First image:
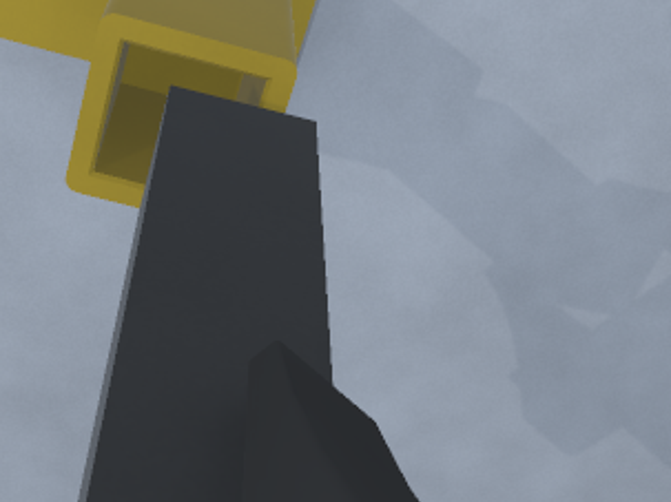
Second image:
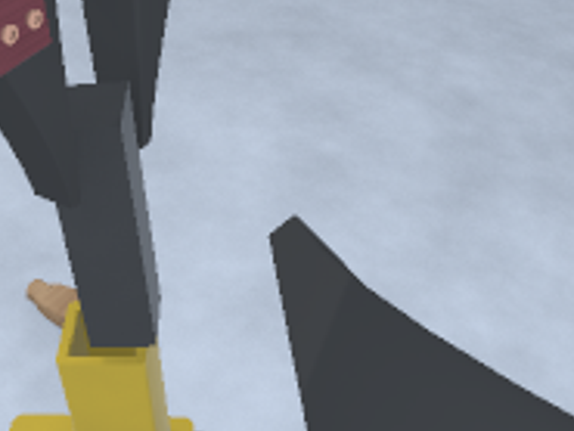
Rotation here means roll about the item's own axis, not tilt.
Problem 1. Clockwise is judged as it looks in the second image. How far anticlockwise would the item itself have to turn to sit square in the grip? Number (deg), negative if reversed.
-30
